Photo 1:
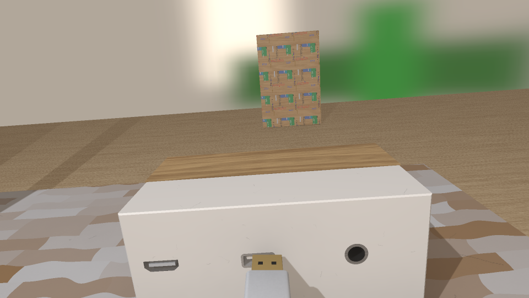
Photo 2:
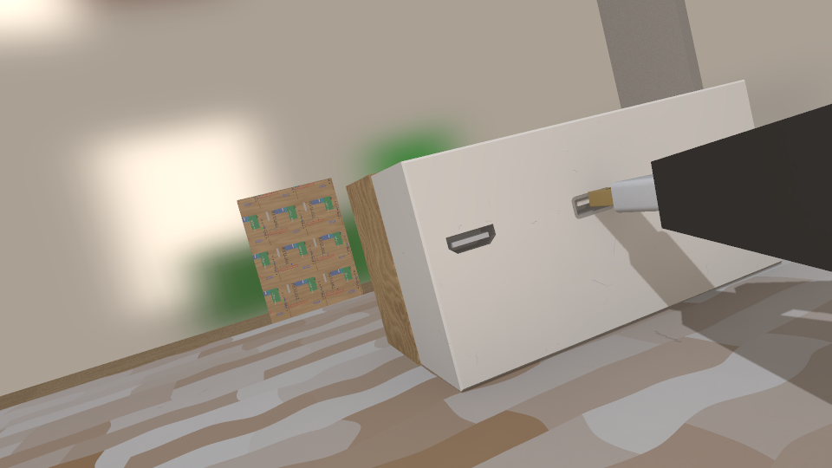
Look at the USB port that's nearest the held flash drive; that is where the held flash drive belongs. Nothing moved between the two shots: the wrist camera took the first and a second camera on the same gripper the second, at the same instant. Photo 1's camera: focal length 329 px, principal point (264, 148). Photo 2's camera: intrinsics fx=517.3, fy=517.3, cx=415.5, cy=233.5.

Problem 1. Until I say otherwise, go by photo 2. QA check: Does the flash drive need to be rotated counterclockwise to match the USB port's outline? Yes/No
Yes
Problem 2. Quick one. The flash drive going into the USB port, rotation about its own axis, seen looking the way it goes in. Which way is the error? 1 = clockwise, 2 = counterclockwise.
1
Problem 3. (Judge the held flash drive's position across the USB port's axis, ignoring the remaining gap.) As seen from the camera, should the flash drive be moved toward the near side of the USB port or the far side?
near
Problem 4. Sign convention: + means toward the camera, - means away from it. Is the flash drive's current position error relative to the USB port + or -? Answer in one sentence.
The error is -.
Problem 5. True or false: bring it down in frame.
True
